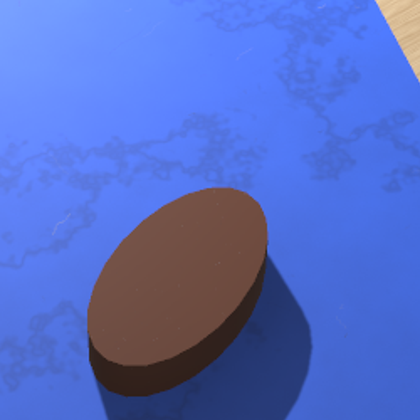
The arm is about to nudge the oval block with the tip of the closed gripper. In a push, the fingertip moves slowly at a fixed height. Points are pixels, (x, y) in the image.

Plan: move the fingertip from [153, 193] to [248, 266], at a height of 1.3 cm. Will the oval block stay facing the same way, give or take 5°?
No.
